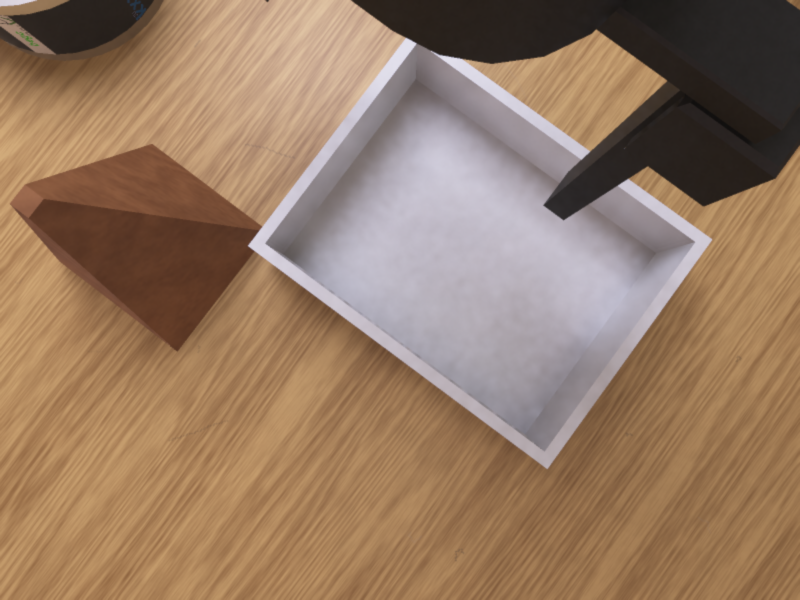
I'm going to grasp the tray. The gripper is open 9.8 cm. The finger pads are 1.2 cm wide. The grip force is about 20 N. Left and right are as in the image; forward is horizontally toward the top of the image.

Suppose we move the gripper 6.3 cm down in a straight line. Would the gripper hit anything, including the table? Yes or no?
Yes
